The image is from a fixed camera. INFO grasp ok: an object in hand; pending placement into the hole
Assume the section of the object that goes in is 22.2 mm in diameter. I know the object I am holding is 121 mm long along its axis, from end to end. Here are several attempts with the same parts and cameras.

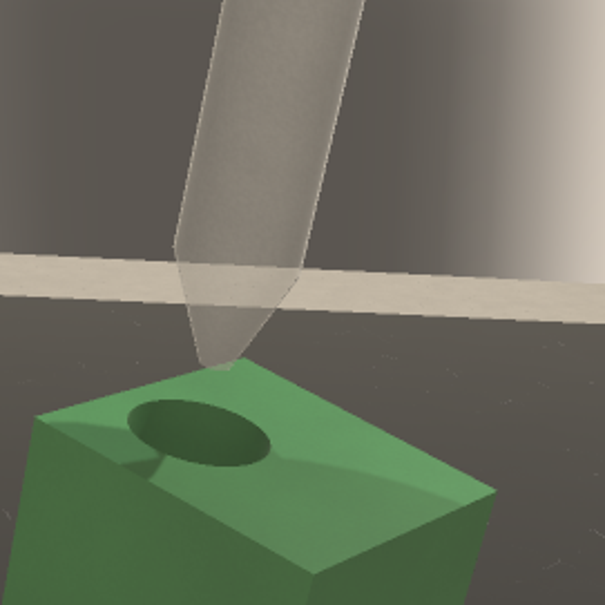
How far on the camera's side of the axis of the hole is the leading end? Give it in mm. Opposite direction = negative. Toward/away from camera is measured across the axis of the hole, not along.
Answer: 0.0

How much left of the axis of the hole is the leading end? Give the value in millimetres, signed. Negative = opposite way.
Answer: 0.0
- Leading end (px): (214, 363)

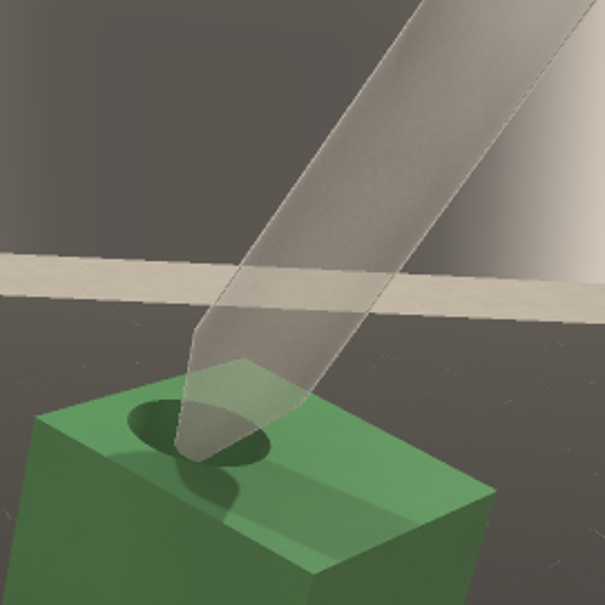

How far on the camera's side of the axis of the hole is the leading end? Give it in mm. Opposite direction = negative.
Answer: +11.3

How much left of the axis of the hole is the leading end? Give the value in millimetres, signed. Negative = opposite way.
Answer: +1.2
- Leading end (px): (188, 451)
